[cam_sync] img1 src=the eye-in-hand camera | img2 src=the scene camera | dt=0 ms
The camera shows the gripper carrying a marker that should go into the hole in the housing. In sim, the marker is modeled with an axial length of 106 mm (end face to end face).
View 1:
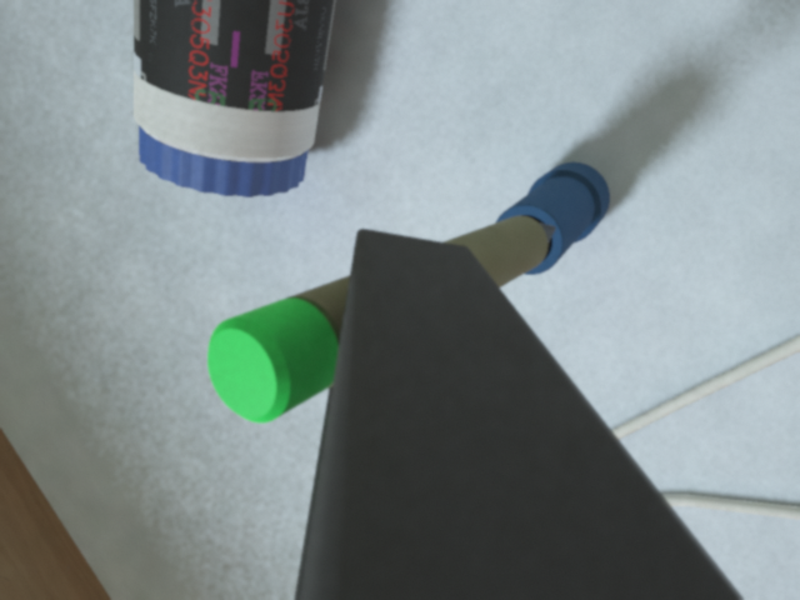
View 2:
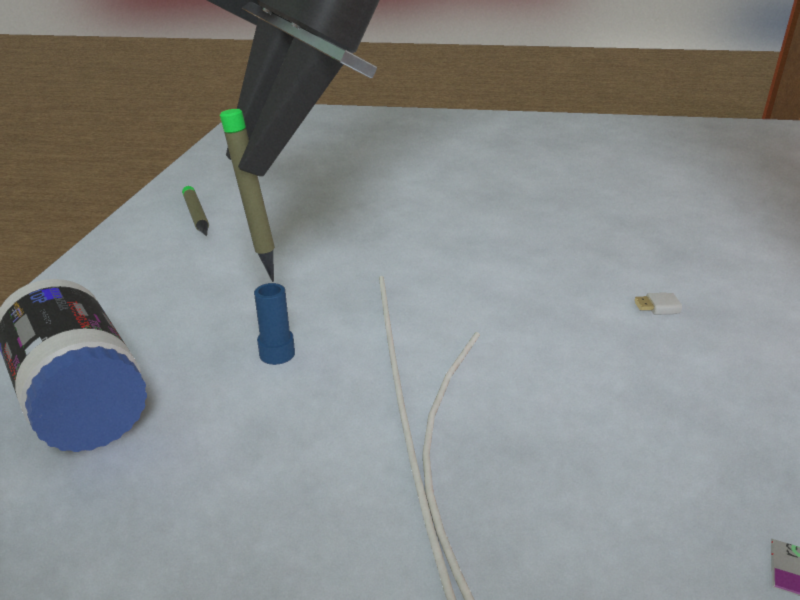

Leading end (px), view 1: x=553, y=228
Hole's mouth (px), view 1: x=526, y=240
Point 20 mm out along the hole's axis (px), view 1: x=499, y=265
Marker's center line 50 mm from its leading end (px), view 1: x=466, y=269
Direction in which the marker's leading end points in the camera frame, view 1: [0.52, -0.24, 0.82]
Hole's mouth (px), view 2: x=269, y=290
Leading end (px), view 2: x=272, y=281
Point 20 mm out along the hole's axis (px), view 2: x=266, y=261
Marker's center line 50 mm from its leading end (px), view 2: x=254, y=206
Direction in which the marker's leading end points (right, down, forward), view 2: [0.13, 0.86, 0.49]
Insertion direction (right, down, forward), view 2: [0.00, 0.85, 0.52]
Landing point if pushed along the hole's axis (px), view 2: x=273, y=283
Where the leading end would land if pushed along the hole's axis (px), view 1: x=555, y=226
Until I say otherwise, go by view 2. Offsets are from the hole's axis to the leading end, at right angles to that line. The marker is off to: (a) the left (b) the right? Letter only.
b
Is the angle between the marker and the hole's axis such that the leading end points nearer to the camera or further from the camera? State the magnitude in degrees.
Nearer, 3.2°
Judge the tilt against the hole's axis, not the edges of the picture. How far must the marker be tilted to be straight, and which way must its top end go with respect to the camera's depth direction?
3.2 degrees, top end toward the camera
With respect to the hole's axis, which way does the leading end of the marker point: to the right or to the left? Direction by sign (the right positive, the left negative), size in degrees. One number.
6.5
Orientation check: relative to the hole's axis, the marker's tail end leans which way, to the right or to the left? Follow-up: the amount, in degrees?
Left, 6.5°
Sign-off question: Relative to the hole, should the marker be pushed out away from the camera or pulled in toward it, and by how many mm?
In toward the camera, 8 mm
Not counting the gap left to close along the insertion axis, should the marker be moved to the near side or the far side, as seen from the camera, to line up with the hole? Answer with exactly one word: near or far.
near
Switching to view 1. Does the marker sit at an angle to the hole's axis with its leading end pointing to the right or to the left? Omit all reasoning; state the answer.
Right
